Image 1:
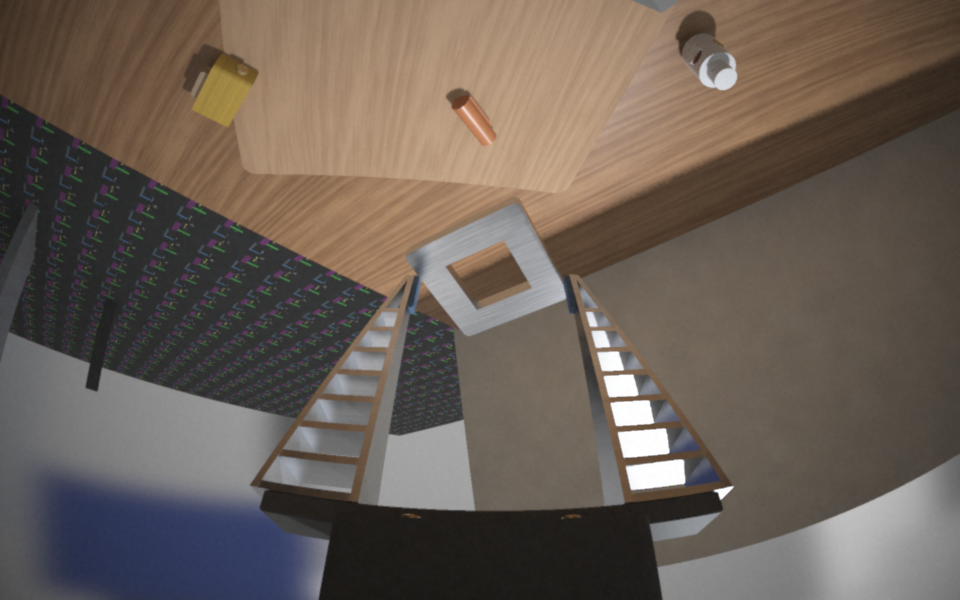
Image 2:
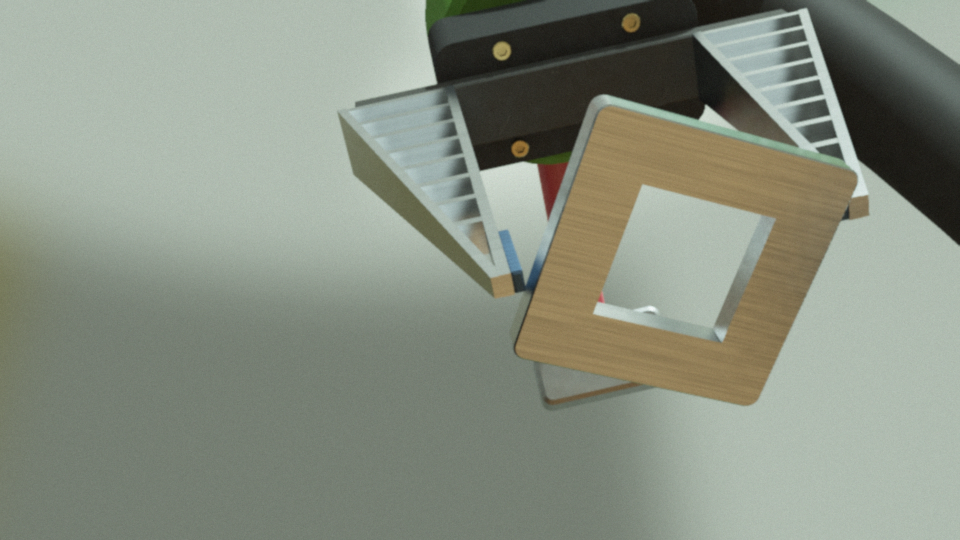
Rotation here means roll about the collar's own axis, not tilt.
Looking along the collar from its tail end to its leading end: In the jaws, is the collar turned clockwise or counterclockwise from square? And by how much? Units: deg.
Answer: 28° counterclockwise
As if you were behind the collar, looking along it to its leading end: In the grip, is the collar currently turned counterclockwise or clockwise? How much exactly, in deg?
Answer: 28° counterclockwise
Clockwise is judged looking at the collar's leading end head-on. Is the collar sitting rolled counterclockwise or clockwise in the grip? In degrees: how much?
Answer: 28° clockwise
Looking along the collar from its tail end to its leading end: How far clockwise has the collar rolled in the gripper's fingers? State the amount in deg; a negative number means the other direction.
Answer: -28
